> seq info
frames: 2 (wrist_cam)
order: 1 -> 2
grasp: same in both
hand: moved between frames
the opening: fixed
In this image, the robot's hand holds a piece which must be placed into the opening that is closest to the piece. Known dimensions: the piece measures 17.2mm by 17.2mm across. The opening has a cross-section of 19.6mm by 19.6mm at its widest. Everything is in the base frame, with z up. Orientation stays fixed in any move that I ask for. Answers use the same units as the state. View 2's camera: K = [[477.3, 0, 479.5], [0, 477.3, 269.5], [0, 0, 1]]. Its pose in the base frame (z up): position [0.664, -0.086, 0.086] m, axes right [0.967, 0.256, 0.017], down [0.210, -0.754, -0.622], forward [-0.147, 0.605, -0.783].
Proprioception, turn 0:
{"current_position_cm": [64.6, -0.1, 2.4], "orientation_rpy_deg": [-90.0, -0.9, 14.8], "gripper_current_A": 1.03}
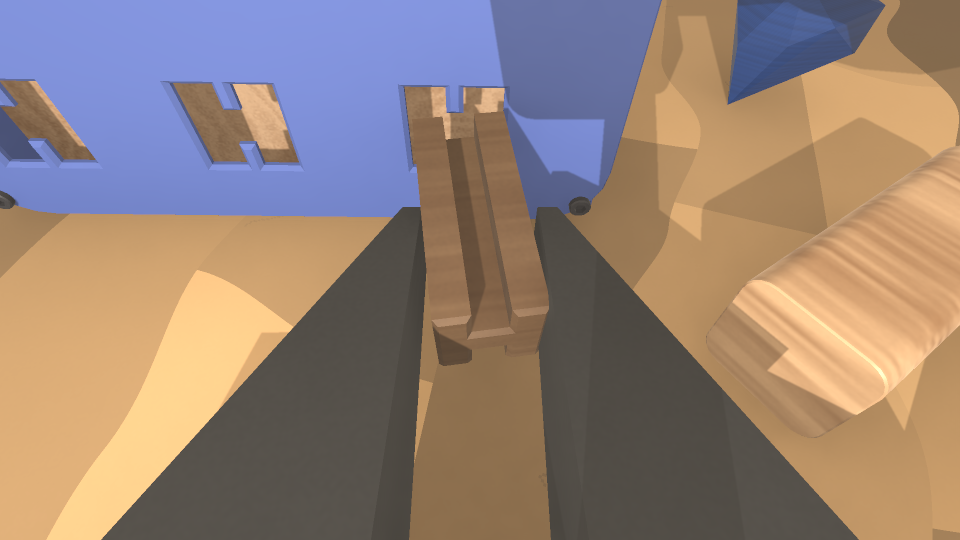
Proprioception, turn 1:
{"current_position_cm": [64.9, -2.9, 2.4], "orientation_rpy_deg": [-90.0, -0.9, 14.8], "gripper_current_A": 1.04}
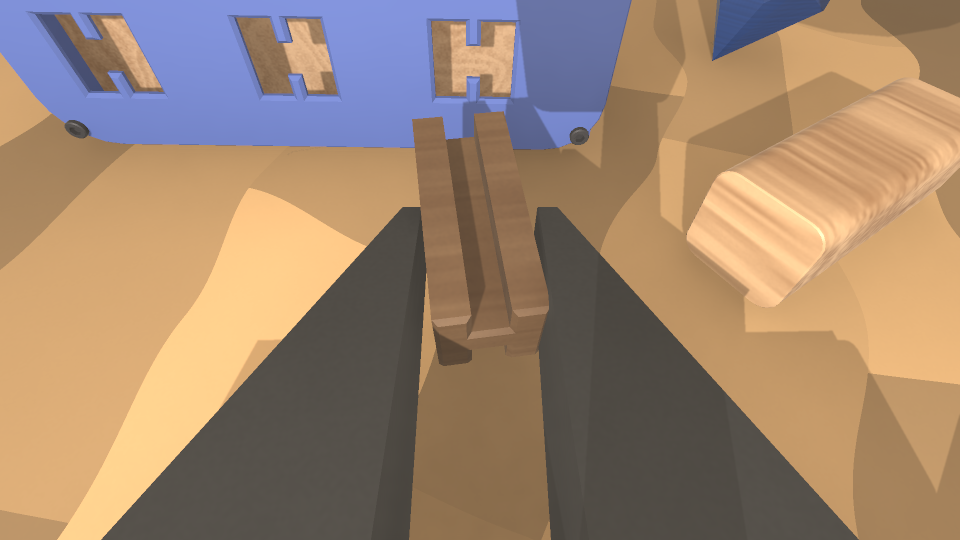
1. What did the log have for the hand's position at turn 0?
[64.6, -0.1, 2.4]
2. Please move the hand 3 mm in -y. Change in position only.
[0.0, -0.3, 0.0]
